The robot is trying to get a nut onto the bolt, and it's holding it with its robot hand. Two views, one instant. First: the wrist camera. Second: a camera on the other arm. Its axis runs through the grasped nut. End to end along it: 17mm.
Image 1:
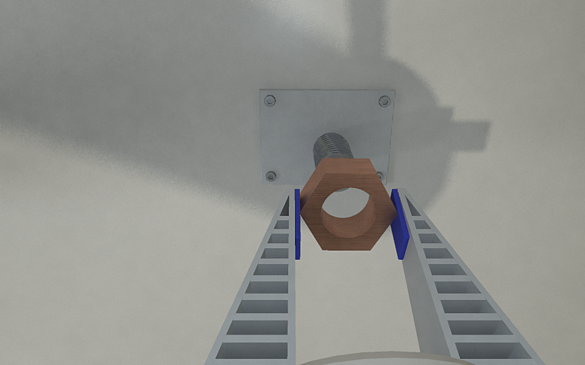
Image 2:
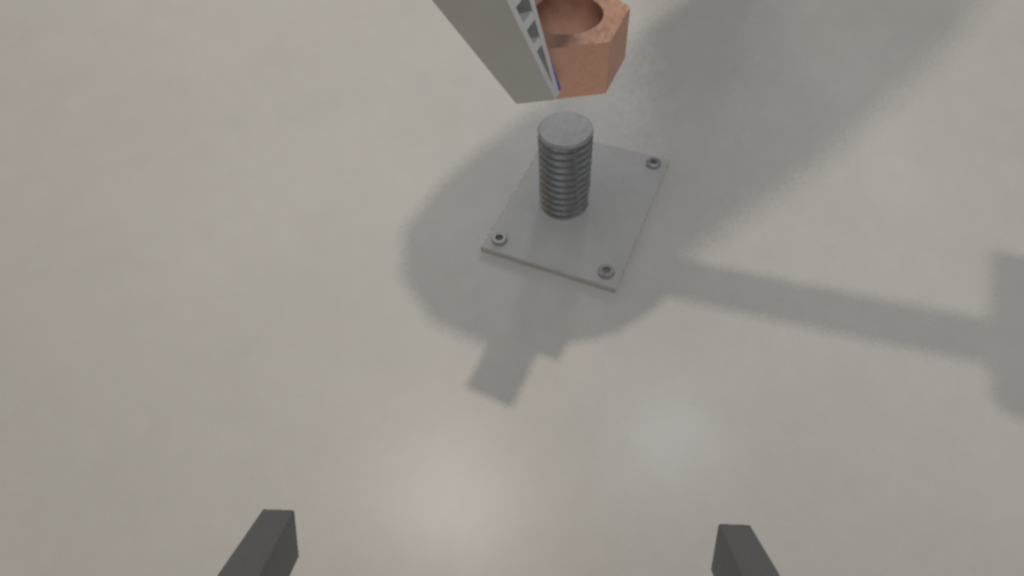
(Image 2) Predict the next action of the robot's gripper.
It's lined up and straight, so push it straight on.
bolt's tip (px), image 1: [337, 173]
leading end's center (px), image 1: [343, 195]
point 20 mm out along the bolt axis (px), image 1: [342, 190]
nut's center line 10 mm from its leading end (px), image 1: [346, 205]
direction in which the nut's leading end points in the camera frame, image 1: [0.00, -0.38, 0.93]
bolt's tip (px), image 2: [565, 128]
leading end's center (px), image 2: [566, 65]
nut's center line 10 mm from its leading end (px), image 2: [566, 36]
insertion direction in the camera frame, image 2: [0.06, 0.58, 0.81]
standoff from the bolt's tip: 0.025 m
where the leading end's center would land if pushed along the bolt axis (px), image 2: [565, 128]
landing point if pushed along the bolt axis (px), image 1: [337, 173]
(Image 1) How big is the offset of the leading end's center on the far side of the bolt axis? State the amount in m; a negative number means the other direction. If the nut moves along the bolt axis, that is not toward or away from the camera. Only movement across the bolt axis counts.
0.000
